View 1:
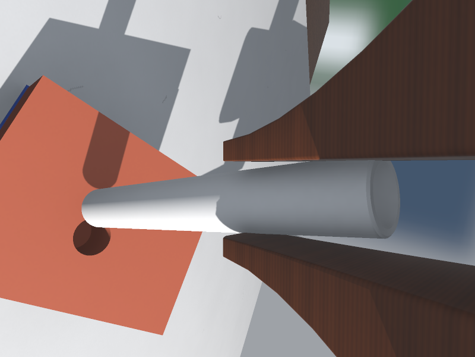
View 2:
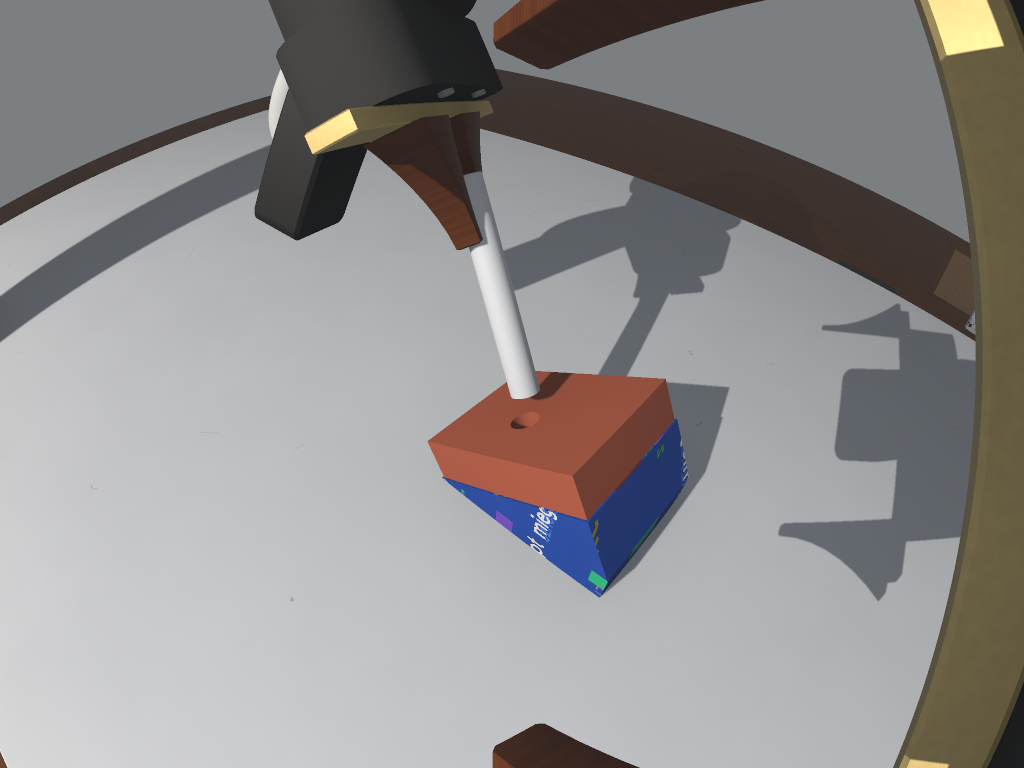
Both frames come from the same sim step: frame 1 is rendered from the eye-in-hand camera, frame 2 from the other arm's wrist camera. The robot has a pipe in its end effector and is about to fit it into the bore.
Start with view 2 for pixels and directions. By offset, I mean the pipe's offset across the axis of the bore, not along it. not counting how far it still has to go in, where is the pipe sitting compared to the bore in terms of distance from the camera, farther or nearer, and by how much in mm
farther, 8.4 mm
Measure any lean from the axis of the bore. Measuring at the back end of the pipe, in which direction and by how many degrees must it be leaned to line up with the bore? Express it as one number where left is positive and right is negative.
+4°
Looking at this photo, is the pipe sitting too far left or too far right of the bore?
It's sitting too far right.
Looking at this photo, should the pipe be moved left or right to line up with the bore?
It should be moved left.
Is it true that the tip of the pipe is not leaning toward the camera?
No
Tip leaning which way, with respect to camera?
Toward the camera.
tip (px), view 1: (100,208)
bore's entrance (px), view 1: (92,236)
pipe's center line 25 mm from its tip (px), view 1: (148,205)
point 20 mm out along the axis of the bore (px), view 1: (122,245)
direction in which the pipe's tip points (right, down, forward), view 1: [-0.73, 0.08, 0.68]
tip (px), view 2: (525,392)
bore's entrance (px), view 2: (525,420)
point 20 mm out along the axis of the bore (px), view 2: (507,371)
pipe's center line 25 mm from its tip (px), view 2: (508,328)
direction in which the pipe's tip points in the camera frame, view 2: [0.25, 0.91, 0.34]
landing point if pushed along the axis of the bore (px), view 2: (530,407)
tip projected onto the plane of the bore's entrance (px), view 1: (92,206)
